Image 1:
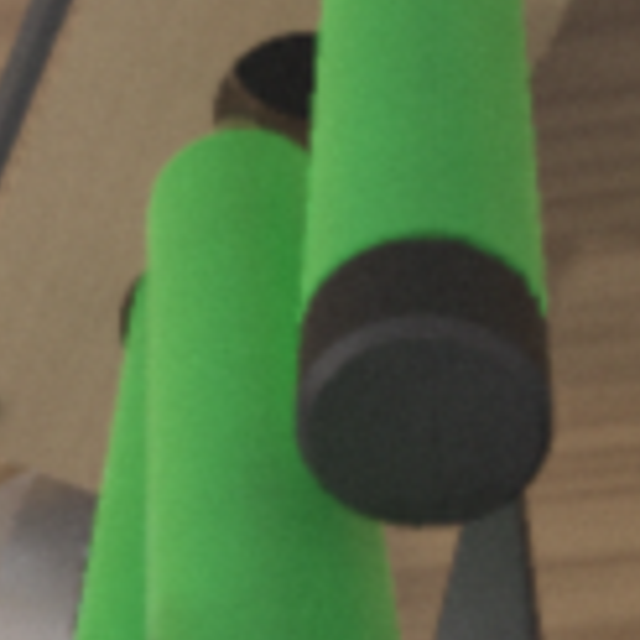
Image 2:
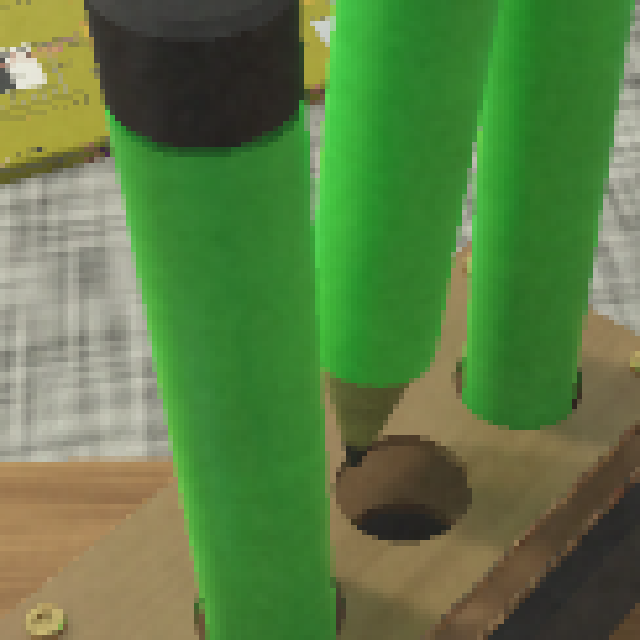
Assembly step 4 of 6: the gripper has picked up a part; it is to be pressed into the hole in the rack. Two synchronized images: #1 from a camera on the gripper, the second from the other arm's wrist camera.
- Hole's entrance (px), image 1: [310, 118]
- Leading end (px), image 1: [234, 118]
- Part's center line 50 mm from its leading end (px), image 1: [252, 352]
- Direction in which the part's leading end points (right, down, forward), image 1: [0.02, -0.43, 0.90]
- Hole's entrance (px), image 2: [403, 487]
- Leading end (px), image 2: [354, 463]
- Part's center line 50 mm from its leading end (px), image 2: [395, 163]
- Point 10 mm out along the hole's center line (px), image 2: [404, 440]
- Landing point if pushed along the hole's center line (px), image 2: [354, 470]
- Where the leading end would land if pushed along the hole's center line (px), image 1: [235, 110]
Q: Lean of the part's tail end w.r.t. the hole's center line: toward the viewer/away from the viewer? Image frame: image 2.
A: Away
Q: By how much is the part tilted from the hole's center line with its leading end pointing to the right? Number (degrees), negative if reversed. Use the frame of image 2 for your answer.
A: -7
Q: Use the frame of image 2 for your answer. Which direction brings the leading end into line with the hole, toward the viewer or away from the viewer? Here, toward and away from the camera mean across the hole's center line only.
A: Toward
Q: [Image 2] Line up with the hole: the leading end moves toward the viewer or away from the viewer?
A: Toward
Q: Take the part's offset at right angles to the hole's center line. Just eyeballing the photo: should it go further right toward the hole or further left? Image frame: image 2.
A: It should go further right.
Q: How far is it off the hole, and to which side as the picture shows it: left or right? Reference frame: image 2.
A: 6.9 mm to the left
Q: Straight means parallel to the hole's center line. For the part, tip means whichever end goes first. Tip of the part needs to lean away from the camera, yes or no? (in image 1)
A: No
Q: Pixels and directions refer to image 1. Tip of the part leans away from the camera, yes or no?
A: Yes
